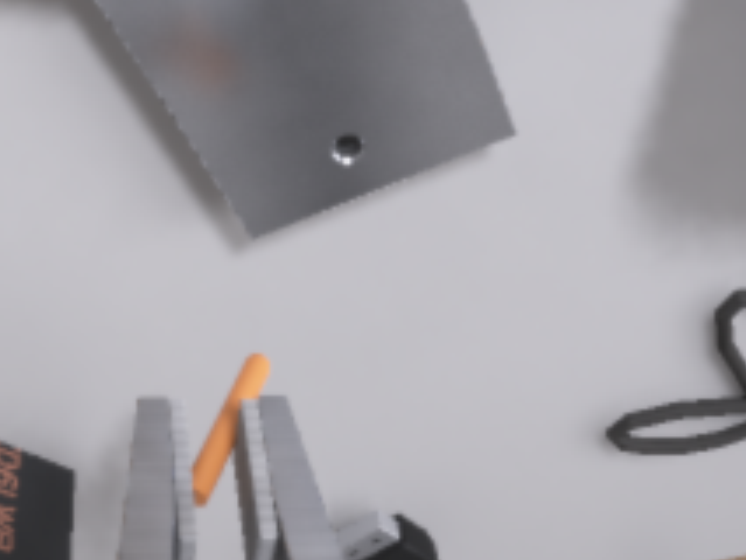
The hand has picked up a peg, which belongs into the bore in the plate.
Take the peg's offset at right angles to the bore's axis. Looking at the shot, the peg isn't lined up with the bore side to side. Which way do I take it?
Right

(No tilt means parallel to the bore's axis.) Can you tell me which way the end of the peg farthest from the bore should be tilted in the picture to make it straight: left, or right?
Right

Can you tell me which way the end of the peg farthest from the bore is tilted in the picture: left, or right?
Left

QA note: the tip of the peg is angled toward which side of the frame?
Right

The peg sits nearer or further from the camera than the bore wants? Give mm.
Further, 7.4 mm.

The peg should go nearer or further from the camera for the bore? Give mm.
Nearer, 7.4 mm.
